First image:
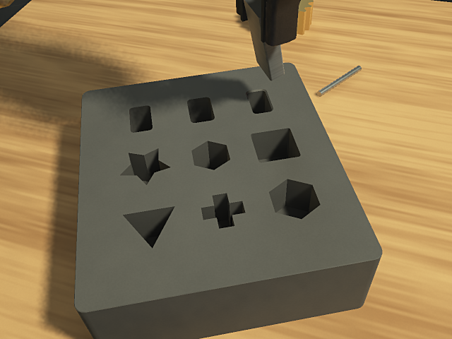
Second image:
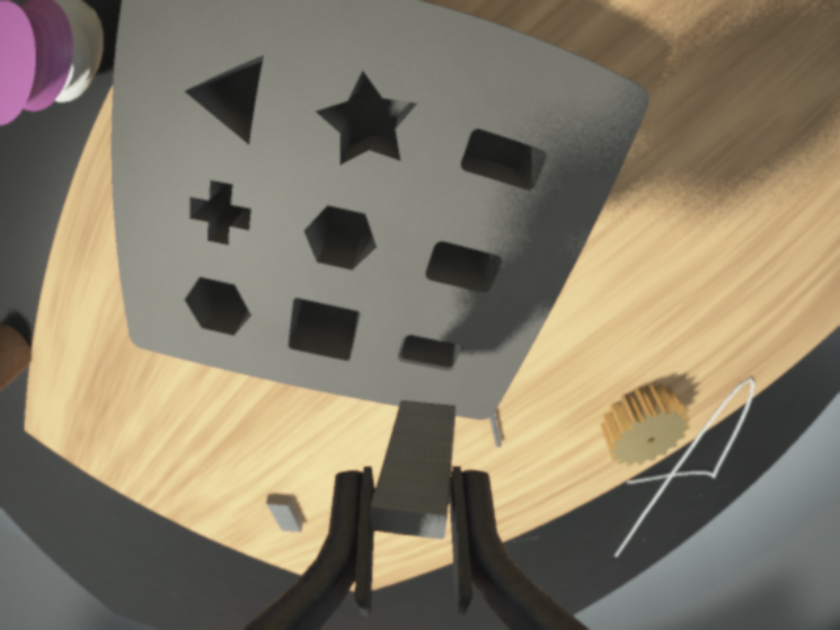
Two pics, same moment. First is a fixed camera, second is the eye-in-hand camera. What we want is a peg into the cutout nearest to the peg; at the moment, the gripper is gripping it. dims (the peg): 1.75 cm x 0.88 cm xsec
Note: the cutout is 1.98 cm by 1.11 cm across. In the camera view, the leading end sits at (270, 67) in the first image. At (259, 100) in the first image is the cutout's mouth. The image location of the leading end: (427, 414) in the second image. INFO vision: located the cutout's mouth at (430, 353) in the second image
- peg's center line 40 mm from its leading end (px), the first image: (260, 11)
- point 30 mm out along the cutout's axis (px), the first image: (259, 57)
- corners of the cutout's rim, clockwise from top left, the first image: (246, 91), (264, 89), (272, 110), (253, 113)
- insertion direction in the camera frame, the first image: [0.04, 0.67, 0.74]
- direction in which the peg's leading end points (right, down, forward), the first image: [0.20, 0.48, 0.86]
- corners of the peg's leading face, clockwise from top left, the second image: (399, 399), (456, 405), (454, 428), (399, 422)
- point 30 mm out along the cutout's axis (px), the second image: (434, 420)
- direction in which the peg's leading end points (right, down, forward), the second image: [0.10, -0.37, 0.92]
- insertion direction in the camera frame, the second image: [-0.03, -0.59, 0.81]
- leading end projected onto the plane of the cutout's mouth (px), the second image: (425, 365)
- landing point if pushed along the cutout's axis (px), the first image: (269, 99)
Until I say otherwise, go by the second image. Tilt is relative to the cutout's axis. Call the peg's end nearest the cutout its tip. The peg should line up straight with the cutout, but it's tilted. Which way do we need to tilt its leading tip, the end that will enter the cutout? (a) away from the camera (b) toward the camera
b
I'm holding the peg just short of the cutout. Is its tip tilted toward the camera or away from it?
Away from the camera.
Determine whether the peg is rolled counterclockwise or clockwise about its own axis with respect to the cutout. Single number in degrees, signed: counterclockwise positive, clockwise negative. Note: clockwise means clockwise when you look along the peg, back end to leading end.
14
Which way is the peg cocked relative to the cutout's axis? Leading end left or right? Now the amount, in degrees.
right, 7°
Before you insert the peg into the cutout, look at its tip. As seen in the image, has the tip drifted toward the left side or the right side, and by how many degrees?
The right side, 7 degrees
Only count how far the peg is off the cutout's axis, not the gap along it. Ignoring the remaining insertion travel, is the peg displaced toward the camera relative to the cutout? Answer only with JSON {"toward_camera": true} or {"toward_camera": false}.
{"toward_camera": false}
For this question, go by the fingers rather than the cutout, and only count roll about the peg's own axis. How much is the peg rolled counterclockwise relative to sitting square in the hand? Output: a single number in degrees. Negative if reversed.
-2
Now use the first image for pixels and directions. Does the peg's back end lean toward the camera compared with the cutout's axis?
yes
